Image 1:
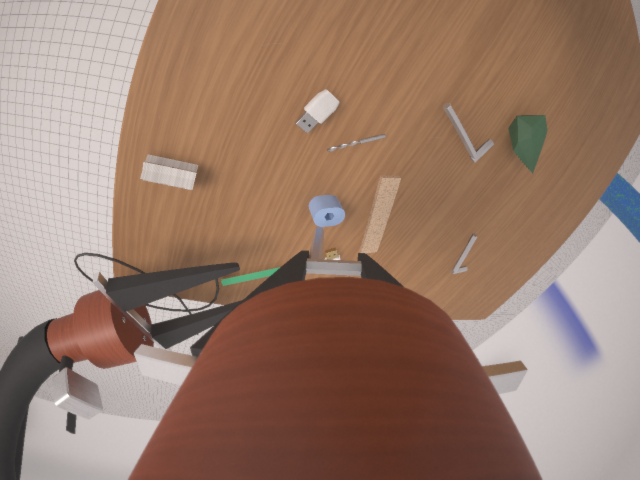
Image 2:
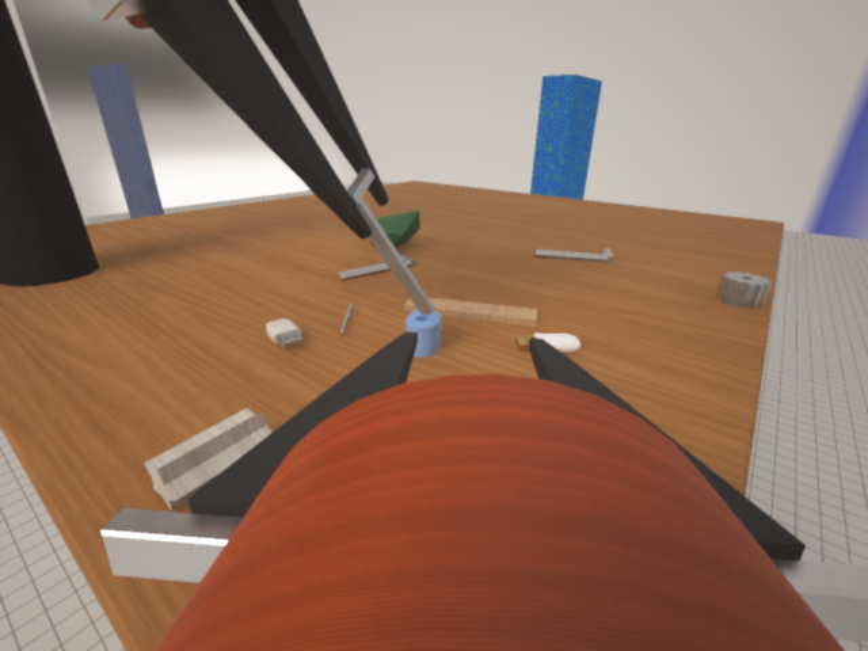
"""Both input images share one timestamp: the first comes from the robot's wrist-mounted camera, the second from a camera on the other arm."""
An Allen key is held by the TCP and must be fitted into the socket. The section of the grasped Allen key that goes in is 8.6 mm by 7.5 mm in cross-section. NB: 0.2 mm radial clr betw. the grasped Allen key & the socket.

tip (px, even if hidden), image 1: (319, 231)
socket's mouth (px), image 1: (329, 216)
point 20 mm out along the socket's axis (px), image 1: (336, 231)
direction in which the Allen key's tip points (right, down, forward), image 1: [0.08, -0.31, 0.95]
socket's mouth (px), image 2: (422, 318)
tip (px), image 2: (428, 311)
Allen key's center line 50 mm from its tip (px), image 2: (381, 242)
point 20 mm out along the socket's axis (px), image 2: (422, 288)
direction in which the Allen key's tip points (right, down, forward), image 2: [0.48, 0.69, 0.54]
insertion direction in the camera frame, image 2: [-0.01, 0.90, 0.43]
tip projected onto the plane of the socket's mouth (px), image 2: (428, 327)
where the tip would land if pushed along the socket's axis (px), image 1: (316, 223)

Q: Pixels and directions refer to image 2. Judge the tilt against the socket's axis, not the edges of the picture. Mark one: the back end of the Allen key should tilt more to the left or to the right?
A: right

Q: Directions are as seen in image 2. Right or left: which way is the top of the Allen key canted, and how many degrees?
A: Left, 29 degrees

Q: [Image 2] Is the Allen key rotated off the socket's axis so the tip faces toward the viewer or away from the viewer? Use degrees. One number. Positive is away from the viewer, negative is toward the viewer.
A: 12

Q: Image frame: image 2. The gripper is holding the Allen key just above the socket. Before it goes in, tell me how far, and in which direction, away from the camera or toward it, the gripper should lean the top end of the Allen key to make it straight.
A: 12 degrees, away from the camera

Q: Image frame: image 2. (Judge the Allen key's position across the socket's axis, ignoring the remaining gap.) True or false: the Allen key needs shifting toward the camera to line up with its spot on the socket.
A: False

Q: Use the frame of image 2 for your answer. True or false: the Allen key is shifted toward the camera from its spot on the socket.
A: True

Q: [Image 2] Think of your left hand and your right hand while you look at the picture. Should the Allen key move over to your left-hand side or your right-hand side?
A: It should move over to the left-hand side.

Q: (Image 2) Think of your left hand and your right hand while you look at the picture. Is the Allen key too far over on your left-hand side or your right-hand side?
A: It's too far over on the right-hand side.

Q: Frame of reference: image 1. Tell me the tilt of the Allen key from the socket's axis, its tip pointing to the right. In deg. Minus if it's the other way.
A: 6

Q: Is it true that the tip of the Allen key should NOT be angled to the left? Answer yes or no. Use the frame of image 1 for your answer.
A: no
